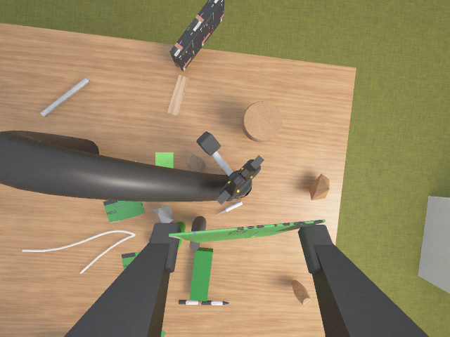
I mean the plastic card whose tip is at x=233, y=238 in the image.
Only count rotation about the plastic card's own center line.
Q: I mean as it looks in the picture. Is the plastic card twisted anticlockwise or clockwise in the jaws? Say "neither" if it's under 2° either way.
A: anticlockwise
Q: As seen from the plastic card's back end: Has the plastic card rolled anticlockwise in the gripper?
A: yes
